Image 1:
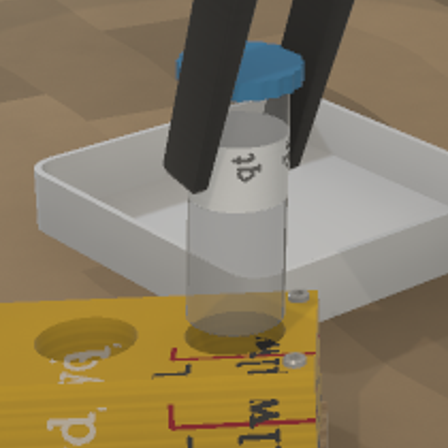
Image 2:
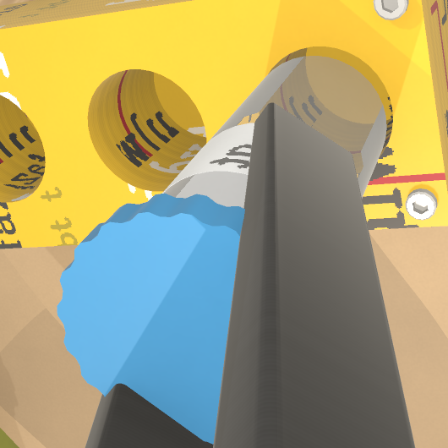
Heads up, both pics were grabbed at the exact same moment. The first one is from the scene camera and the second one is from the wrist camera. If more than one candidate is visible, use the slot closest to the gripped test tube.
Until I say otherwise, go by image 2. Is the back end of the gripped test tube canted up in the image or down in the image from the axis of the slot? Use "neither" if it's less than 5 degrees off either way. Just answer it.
neither
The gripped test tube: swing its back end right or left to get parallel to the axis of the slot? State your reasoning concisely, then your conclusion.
Tip at [318, 121]
50 mm back along its center line: [247, 236]
If it were straight, that would be at [229, 233]
The difference has a component of 17.8 px right
At about 6.36 px/mm, that's 17.8 / 6.36 = 2.8 mm
Its back end leans asin(2.8 / 50) = 3° that way, so its tip points left
So: Left
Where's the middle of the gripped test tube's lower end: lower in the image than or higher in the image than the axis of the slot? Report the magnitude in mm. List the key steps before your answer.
Tip at [318, 121], slot at [324, 114]
Gap along the axis ≈ 4.9 mm
Pushed straight in, it lands at [325, 113]
Its miss has a component of 1.2 px up in the image
Scale that way ≈ 4.71 px/mm
Offset = 1.2 / 4.71 = 0.3 mm
So: Higher, 0.3 mm
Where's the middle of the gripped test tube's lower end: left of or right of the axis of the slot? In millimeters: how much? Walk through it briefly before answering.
Tip at [318, 121], slot at [324, 114]
Gap along the axis ≈ 4.9 mm
Pushed straight in, it lands at [325, 113]
Its miss has a component of 0.9 px right
Scale that way ≈ 4.81 px/mm
Offset = 0.9 / 4.81 = 0.2 mm
So: Right, 0.2 mm
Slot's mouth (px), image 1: [235, 332]
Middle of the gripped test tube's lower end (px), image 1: [235, 316]
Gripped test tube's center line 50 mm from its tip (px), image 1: [238, 153]
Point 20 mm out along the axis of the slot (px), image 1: [232, 268]
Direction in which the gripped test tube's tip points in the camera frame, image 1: [-0.09, 0.95, 0.31]
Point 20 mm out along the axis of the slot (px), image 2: [295, 150]
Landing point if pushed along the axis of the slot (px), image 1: [236, 332]
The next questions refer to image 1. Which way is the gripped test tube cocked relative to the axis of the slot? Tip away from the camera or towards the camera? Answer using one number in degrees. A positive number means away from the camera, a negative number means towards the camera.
1
